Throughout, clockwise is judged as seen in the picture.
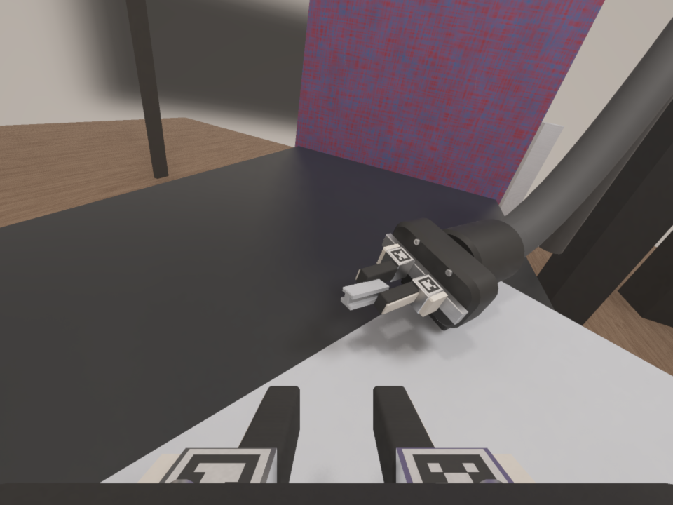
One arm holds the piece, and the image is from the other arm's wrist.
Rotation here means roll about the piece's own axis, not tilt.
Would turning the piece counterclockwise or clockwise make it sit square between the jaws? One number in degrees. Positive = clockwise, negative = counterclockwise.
17
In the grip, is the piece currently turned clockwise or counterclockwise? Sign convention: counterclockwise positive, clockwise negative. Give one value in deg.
17
